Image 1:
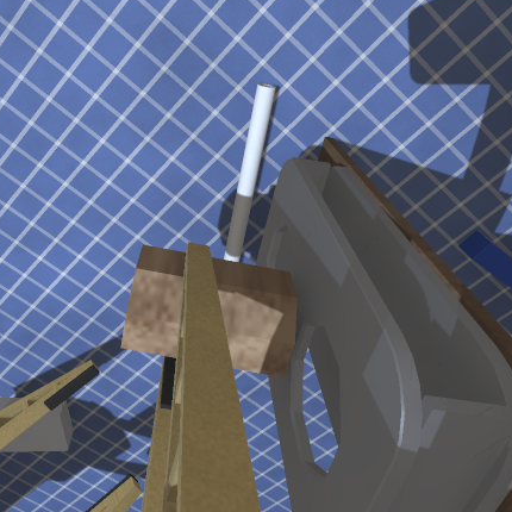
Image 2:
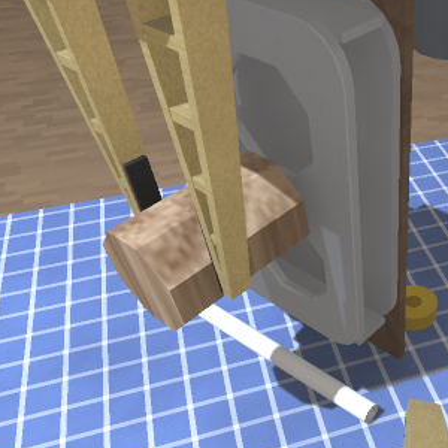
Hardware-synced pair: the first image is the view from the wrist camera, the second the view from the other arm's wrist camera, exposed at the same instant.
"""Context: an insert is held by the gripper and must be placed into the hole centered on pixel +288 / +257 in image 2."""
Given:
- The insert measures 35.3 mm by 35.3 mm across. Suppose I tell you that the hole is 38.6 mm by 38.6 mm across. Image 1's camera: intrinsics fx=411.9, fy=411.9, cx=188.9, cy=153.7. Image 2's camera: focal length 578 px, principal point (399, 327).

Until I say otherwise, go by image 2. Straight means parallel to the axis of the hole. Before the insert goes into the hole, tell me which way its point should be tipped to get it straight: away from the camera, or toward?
Away
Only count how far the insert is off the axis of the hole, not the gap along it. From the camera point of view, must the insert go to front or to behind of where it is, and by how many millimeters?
To behind, 21.5 mm
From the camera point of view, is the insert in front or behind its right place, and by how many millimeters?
In front, 21.5 mm
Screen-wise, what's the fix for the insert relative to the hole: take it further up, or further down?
Take it further down on the screen.
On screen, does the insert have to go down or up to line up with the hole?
Down
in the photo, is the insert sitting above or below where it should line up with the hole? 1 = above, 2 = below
1
